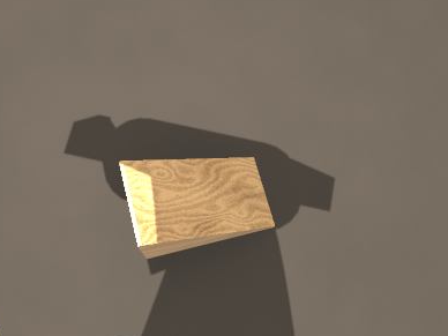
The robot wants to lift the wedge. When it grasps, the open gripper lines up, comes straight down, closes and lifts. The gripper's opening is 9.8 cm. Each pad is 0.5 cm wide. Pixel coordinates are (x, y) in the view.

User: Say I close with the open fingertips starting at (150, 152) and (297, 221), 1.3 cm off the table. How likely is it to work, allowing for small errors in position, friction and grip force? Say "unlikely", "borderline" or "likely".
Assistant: unlikely
